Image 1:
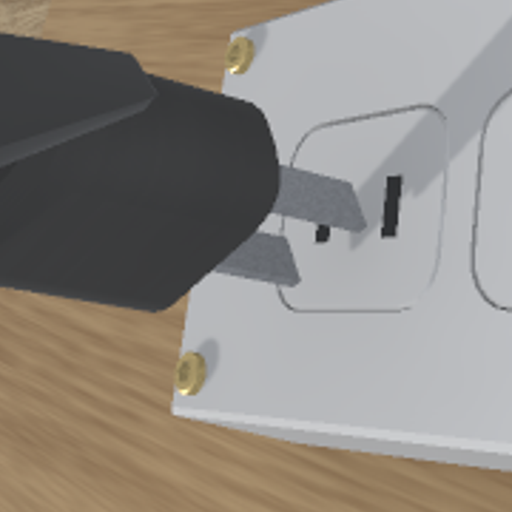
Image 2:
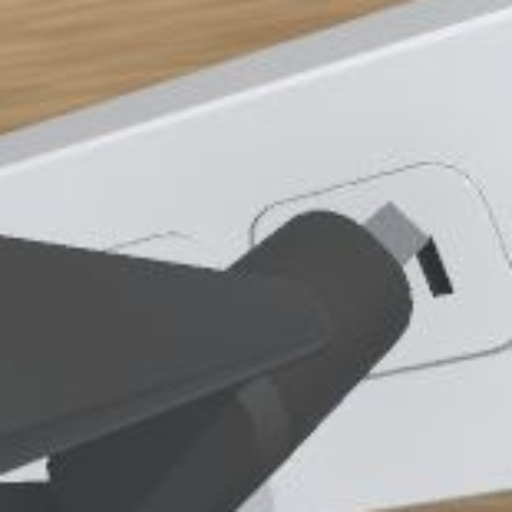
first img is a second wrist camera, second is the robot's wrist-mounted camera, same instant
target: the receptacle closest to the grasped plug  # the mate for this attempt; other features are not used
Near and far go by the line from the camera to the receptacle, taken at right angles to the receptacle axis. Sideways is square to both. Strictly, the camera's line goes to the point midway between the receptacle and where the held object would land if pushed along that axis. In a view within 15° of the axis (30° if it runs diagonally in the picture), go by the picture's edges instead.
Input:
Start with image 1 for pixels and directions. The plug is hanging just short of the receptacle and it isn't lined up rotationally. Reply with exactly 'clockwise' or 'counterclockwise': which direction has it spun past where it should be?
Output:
counterclockwise
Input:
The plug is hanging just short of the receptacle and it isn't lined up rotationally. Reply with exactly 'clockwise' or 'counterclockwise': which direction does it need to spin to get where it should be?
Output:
clockwise
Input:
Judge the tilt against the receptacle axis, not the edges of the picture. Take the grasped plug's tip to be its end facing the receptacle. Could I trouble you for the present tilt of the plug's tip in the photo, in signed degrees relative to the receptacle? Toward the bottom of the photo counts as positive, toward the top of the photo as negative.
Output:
-3°
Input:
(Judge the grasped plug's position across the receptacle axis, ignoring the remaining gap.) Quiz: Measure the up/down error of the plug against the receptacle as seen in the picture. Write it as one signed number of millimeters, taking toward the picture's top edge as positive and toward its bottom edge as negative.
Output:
-4.3 mm
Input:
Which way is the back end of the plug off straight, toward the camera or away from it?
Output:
Toward the camera, by 6°.
